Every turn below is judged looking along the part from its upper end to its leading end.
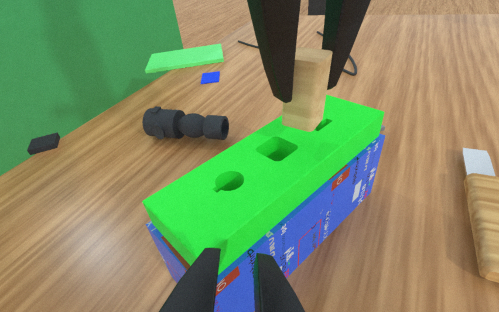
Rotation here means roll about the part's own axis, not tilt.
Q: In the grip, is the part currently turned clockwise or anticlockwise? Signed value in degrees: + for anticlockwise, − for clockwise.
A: 29.2

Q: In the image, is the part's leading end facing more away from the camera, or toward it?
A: away
